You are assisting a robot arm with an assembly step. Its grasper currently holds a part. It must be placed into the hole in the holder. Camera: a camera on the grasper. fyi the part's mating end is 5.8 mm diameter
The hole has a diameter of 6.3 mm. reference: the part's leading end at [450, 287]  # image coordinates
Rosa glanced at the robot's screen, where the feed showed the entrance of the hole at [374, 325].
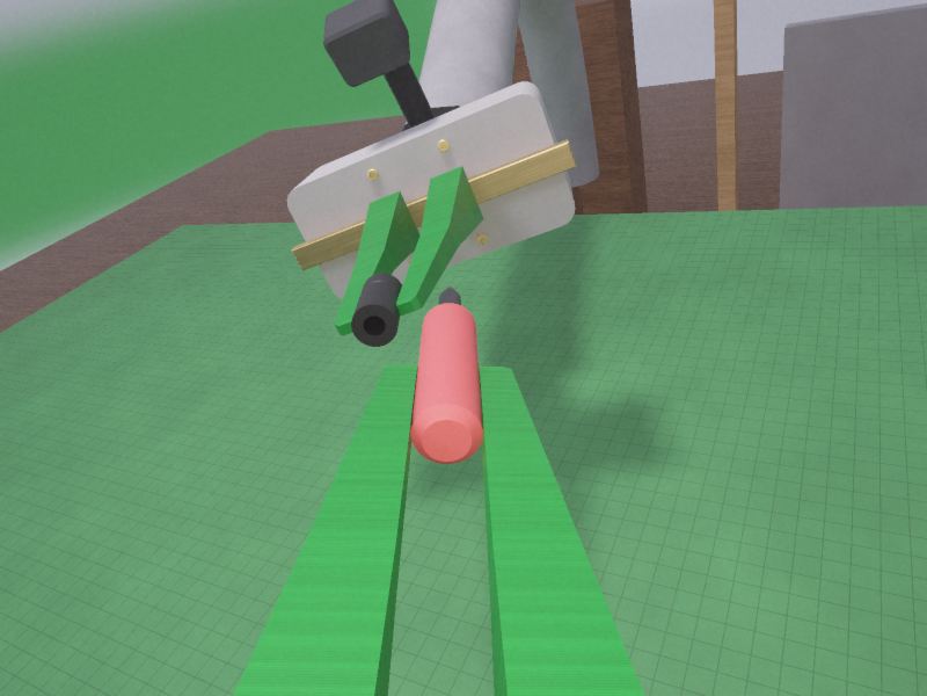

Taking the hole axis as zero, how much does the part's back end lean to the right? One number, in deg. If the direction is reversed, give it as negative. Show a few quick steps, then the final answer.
Tip at [450, 287]
50 mm back along its center line: [448, 375]
If it were straight, that would be at [448, 375]
The difference has a component of 0.0 px to the left
At about 4.84 px/mm, that's 0.0 / 4.84 = 0.0 mm
Its back end leans asin(0.0 / 50) = 0° that way
Final answer: 0

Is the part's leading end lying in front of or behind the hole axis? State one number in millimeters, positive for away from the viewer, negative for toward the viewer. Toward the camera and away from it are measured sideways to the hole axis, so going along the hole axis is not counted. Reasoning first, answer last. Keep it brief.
Tip at [450, 287], hole at [374, 325]
Gap along the axis ≈ 3.1 mm
Pushed straight in, it lands at [450, 283]
Its miss has a component of 53.6 px toward the viewer
Scale that way ≈ 3.28 px/mm
Offset = 53.6 / 3.28 = 16.3 mm
Final answer: -16.3
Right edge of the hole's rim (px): [385, 327]
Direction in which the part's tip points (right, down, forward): [-0.01, -0.44, 0.90]
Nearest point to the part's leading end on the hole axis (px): [373, 330]
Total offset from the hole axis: 25.2 mm
